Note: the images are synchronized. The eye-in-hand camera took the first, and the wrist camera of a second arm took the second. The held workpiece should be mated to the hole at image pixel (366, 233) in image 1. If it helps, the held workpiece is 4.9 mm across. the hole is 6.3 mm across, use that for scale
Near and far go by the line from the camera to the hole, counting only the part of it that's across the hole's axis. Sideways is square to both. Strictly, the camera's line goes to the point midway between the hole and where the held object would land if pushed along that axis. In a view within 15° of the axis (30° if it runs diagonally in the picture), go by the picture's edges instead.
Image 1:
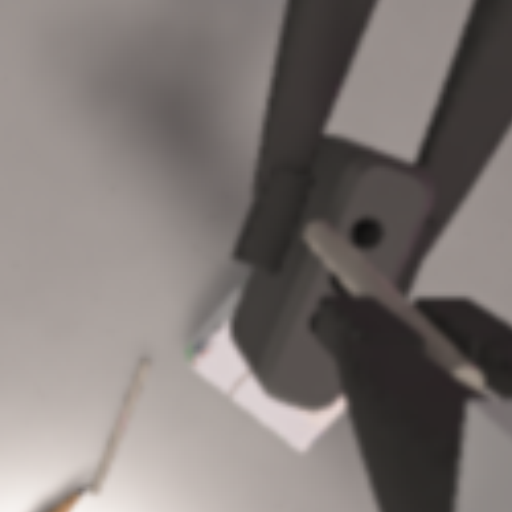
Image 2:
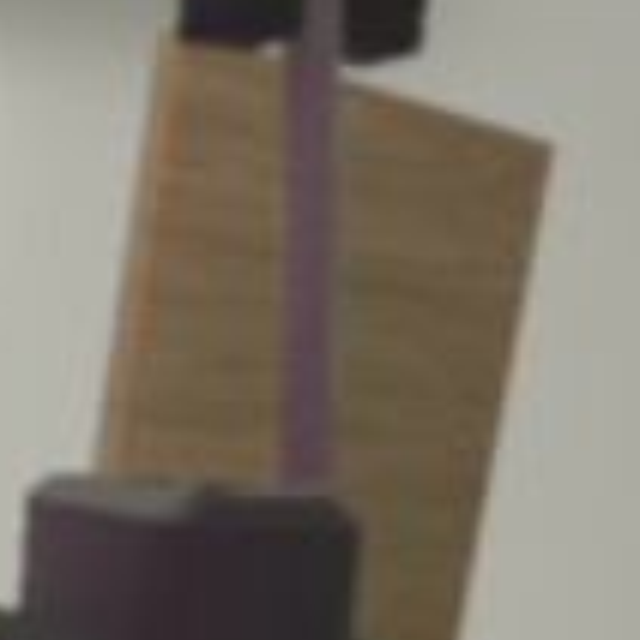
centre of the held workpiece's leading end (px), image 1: (319, 233)
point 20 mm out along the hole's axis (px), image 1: (405, 257)
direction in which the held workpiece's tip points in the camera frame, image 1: [-0.01, -0.32, 0.95]
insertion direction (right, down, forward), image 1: [0.00, -0.23, 0.97]
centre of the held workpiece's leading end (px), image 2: (305, 486)
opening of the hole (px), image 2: (227, 489)
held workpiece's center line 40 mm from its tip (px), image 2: (311, 35)
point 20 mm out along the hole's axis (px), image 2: (247, 258)
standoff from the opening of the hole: 0 mm
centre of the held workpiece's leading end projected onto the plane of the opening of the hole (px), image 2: (304, 490)
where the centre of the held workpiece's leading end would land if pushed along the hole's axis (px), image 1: (318, 233)
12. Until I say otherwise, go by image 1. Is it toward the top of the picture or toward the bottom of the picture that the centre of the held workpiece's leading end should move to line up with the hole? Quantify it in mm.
0 mm
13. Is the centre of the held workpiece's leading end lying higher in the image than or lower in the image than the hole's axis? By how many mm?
0 mm
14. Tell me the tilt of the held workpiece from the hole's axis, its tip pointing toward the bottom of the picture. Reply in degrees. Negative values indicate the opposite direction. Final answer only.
-5
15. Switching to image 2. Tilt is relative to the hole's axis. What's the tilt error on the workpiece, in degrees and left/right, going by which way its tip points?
4° right
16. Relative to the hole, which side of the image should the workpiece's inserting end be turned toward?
Left
